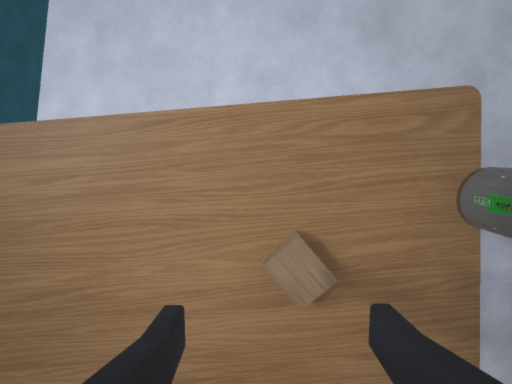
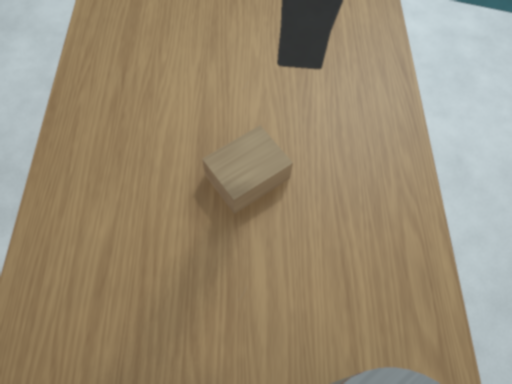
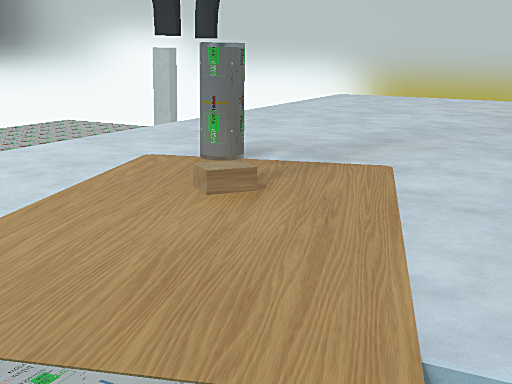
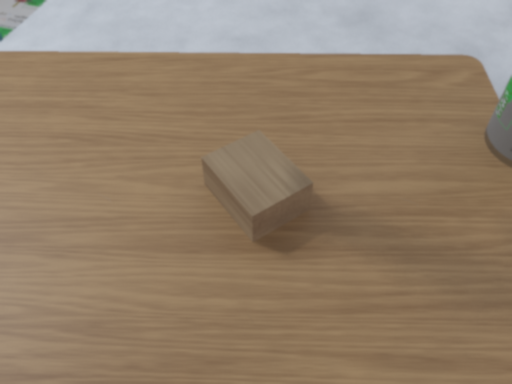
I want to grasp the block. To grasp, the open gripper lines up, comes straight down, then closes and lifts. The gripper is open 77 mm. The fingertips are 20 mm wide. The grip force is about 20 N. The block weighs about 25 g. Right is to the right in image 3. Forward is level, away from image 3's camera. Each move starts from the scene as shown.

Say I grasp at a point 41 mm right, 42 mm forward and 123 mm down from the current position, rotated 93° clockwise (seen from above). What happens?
It slips out as the fingers close.

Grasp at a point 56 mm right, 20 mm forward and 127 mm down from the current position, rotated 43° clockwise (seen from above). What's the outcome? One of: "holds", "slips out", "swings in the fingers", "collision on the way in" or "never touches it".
collision on the way in

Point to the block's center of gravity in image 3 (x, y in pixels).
(224, 176)
